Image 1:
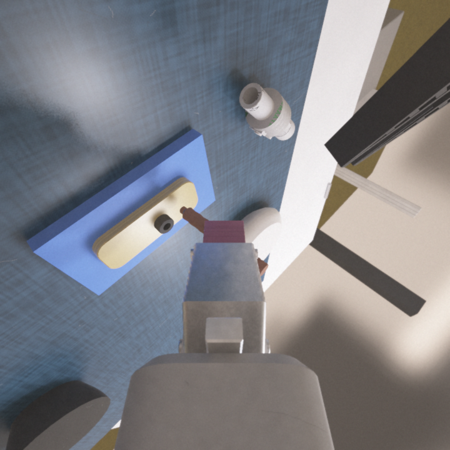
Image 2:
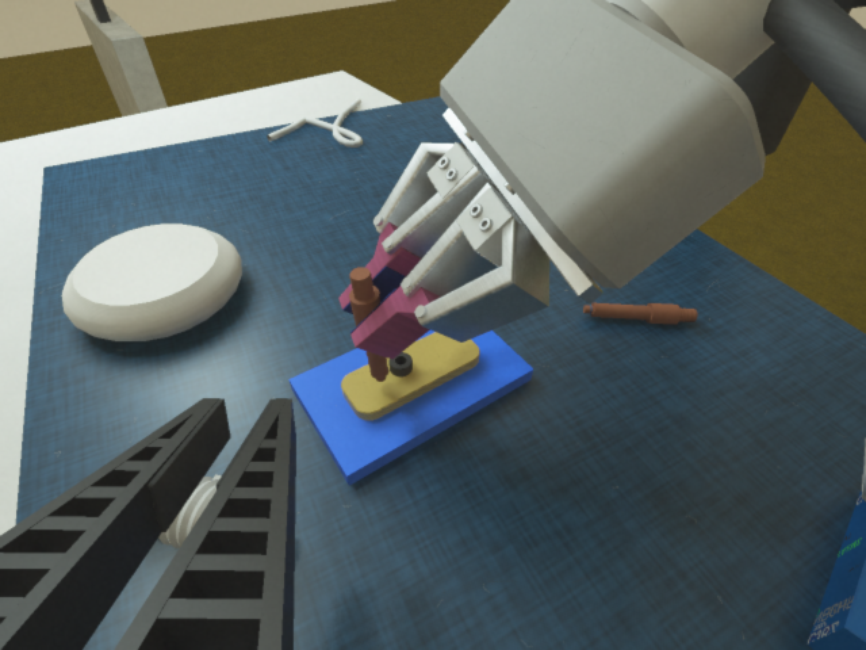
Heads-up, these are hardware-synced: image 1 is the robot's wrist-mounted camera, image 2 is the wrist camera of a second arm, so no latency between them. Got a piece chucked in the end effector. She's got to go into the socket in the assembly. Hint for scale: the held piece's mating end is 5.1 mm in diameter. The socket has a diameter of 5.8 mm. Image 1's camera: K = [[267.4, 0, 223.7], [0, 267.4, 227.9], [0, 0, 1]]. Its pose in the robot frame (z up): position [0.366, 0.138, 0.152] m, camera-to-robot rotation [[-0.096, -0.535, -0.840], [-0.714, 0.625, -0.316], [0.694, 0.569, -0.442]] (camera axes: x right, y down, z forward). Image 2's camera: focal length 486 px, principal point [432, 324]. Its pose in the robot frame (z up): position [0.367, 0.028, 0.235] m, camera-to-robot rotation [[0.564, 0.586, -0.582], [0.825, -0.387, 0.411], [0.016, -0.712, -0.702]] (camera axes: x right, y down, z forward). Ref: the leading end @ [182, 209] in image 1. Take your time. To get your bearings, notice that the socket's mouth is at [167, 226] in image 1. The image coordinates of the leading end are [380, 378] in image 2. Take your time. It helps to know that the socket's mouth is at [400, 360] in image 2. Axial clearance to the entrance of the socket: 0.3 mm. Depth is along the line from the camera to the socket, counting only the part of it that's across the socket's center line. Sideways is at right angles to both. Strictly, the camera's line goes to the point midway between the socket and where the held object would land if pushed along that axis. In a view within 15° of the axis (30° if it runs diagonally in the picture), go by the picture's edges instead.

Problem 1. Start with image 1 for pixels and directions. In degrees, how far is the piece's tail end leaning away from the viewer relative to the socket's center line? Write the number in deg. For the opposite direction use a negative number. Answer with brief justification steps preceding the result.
If it were straight, the piece would be seen about 54° from end-on
It's seen about 56° from end-on
Its tail end leans 56 - 54 = 2° away from the viewer, so its leading end points toward the viewer
=> 2
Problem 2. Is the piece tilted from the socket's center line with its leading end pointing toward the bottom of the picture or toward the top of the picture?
down
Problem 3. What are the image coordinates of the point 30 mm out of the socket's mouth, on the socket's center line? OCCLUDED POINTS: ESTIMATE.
[196, 254]
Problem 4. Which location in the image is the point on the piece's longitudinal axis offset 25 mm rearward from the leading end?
[209, 230]
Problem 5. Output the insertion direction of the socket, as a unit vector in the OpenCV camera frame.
[-0.69, -0.57, 0.44]
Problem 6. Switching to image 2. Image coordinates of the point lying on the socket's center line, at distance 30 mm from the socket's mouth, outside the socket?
[398, 317]
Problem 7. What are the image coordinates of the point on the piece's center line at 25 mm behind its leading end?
[374, 344]
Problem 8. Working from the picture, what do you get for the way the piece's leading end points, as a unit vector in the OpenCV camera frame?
[0.05, 0.69, 0.72]
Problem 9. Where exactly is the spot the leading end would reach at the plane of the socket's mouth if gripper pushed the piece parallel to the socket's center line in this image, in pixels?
[381, 378]
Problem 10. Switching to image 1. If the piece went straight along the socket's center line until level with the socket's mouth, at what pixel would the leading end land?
[182, 209]
